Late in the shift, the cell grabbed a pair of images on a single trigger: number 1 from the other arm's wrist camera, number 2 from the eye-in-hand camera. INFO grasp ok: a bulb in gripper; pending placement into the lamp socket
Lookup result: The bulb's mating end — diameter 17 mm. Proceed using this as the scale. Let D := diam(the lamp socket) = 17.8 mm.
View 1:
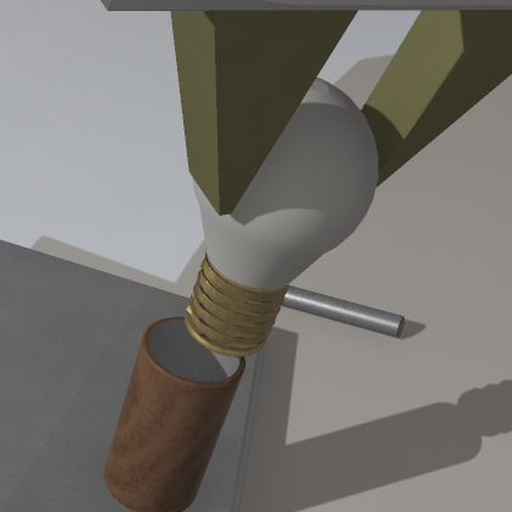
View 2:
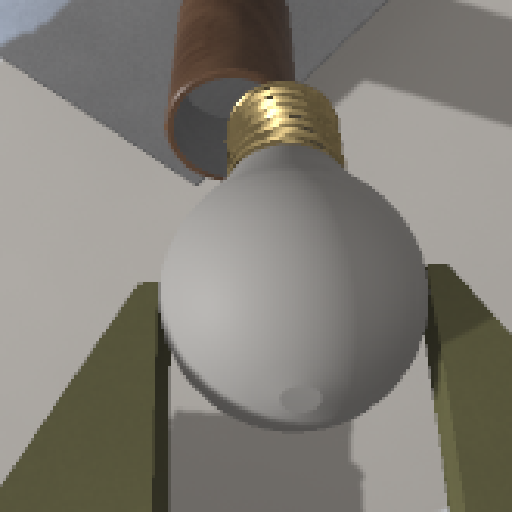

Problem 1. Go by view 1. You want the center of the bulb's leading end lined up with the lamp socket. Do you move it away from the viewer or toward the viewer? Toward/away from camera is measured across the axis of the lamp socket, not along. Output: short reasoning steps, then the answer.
View 1: leading end at x=225, y=329, lamp socket at x=194, y=349
View 2: leading end at x=282, y=126, lamp socket at x=232, y=128
Let g be the gap along the axis, d the offset away from view 1's camera, and s the offset to the right in view 1
s ≈ 4.2 mm
In view 1 it looks 5.5 mm out along the axis: 0.79 g + 0.61 d - 0.01 s = 5.5
In view 2 it looks -0.5 mm out along the axis: 0.54 g - 0.62 d + 0.57 s = -0.5
Solving: g = 2.0 mm, d = 6.4 mm
Answer: Toward

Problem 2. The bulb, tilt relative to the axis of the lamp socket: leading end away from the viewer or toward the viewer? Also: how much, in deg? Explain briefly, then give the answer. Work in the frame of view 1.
If it were straight, the bulb would be seen about 54° from end-on
It's seen about 53° from end-on
Its rear end leans 54 - 53 = 1° toward the viewer, so its leading end points away from the viewer
Answer: Away, 1 degree

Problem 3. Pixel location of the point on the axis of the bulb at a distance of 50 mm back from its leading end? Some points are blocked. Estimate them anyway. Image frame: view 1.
x=310, y=98

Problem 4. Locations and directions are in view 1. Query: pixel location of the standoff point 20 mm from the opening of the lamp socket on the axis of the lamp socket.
x=223, y=265

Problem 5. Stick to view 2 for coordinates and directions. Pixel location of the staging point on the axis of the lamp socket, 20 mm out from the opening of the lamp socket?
x=231, y=209

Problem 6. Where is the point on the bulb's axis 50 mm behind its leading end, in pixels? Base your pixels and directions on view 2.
x=299, y=382

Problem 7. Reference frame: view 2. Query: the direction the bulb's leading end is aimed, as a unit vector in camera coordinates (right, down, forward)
[-0.05, -0.69, 0.72]

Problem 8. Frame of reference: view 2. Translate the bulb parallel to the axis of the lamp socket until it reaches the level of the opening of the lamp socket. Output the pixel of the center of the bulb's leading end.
x=282, y=119

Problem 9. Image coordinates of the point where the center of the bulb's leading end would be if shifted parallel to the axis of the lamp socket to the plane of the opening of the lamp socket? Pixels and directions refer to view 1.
x=222, y=337

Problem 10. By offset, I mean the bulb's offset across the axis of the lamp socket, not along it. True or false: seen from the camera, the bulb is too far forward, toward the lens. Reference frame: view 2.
True

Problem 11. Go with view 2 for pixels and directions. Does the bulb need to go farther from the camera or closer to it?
Farther from the camera, by 1.5 mm.
